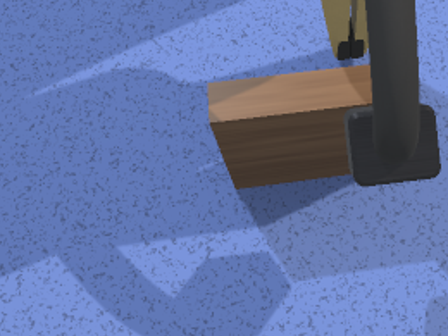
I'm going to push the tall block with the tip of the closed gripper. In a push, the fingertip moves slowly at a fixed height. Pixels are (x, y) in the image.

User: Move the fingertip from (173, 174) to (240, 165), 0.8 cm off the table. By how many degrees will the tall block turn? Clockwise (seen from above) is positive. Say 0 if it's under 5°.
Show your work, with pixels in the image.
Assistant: In the image, it goes mostly right.
The center of mass is at (302, 131). Projected to the push's height, it's at (305, 156).
The push's line passes through the center of mass.
Pushing right, through the center of mass, slides it with almost no turn.
Answer: 0
